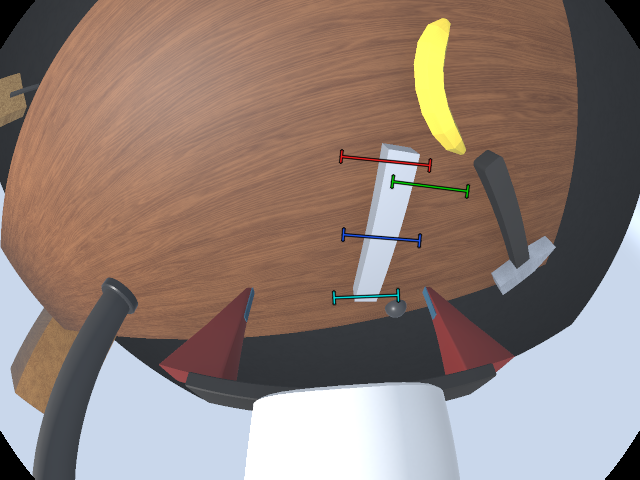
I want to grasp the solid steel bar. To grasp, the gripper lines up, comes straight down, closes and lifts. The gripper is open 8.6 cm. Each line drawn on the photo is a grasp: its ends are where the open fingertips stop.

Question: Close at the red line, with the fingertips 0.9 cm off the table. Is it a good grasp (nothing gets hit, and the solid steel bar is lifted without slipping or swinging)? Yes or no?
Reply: No
